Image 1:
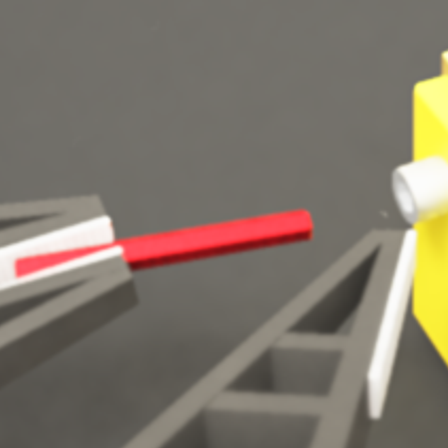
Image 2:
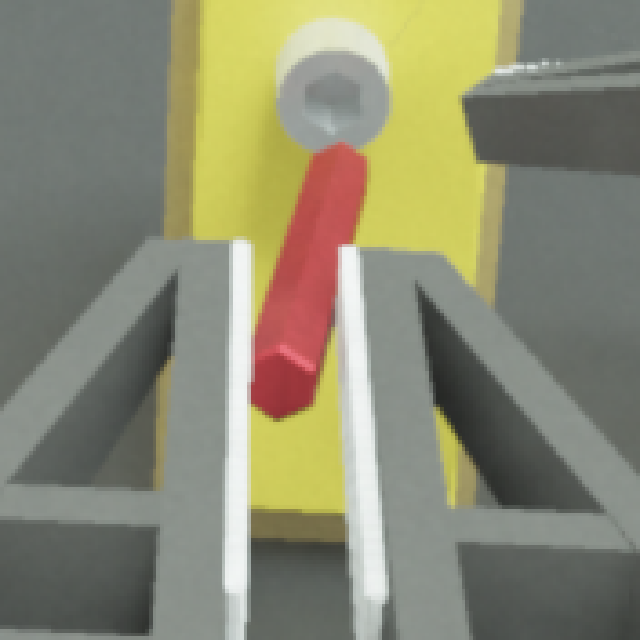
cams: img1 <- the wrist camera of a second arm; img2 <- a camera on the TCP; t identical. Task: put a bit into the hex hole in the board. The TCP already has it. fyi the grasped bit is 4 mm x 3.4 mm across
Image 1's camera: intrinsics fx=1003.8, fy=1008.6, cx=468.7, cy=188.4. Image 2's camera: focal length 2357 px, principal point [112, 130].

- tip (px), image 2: [340, 171]
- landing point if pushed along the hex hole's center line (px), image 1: [404, 192]

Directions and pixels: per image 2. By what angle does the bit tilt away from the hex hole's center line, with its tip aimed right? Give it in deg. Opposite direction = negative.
+6

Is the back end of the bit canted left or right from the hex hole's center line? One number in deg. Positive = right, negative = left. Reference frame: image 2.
-6
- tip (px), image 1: [308, 224]
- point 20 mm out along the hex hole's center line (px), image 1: [257, 246]

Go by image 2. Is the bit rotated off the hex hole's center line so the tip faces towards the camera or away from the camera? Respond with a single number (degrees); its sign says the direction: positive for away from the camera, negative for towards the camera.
+6

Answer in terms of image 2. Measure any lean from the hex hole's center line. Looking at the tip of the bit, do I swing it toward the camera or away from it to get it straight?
Toward
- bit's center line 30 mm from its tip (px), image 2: [286, 357]
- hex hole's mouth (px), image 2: [334, 102]

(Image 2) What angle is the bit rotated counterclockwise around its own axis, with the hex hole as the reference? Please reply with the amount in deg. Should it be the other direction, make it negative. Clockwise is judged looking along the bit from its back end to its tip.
0

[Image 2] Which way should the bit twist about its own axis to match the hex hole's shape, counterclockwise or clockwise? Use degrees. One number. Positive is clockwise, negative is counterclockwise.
0
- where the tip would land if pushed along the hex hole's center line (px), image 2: [333, 91]
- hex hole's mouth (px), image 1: [405, 196]
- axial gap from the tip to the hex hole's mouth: 13.3 mm

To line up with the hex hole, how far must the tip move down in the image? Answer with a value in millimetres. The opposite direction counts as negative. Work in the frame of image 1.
+0.6
